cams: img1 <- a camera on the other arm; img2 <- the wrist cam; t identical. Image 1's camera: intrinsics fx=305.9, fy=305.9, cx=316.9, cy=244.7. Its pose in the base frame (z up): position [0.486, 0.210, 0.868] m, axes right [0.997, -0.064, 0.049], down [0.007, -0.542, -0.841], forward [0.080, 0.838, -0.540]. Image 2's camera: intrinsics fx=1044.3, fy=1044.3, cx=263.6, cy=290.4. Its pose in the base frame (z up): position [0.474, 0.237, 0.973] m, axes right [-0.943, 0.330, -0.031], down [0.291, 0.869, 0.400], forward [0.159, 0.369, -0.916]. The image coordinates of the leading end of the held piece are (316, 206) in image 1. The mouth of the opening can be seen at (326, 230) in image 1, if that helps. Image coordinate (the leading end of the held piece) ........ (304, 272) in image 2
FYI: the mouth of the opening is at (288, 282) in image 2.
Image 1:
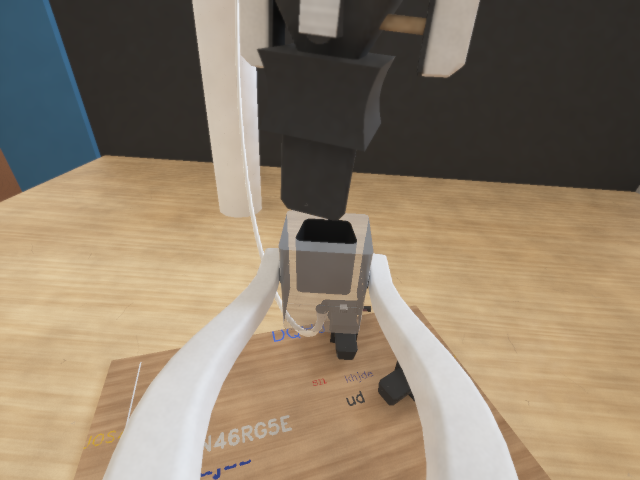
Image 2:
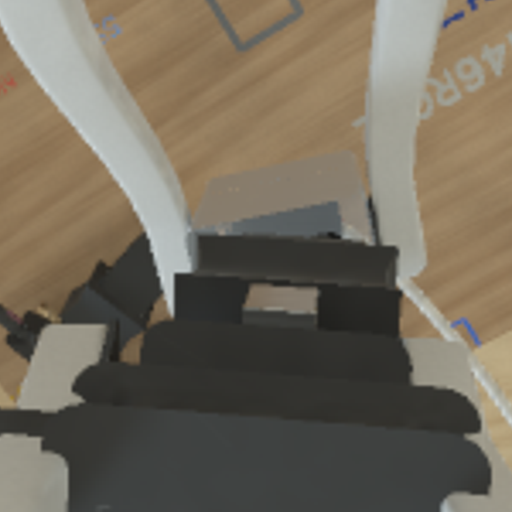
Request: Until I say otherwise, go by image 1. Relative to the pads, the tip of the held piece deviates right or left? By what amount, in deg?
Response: 5° left
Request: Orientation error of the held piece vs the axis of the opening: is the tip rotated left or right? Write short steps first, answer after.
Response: Tip at (316, 206)
30 mm back along its center line: (328, 99)
If it were straight, that would be at (320, 98)
The difference has a component of 8.1 px right
At about 4.13 px/mm, that's 8.1 / 4.13 = 2.0 mm
Its back end leans asin(2.0 / 30) = 4° that way, so its tip points left
Answer: left
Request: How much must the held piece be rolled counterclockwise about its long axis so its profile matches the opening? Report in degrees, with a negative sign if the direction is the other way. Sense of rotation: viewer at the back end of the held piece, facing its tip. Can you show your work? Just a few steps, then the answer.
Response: Across its tip, its midline runs from (292, 199) to (341, 212)
Matched to the opening, that would run from (290, 203) to (342, 208)
So it's rolled about 15° clockwise
Answer: +15
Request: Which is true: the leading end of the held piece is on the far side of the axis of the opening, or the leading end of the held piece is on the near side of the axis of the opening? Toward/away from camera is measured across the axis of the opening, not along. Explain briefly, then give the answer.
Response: Image 1: tip at (316, 206), opening at (326, 230)
Image 2: tip at (304, 272), opening at (288, 282)
Let g be the gap along the axis, d the offset away from image 1's camera, and s the offset to the right in image 1
s ≈ -3.6 mm
In image 1 it looks 7.2 mm out along the axis: 0.82 g + 0.58 d + 0.01 s = 7.2
In image 2 it looks -1.5 mm out along the axis: 0.3 g + 0.92 d + 0.26 s = -1.5
Solving: g = 12.0 mm, d = -4.5 mm
Answer: near side
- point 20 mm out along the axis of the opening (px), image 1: (330, 175)
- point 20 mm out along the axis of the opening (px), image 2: (286, 324)
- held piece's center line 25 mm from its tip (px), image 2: (291, 333)
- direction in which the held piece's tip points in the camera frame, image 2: [0.10, -0.33, 0.94]
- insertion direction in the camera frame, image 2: [0.04, -0.31, 0.95]
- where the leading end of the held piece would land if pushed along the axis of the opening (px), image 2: (304, 250)
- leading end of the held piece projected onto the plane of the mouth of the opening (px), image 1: (315, 238)
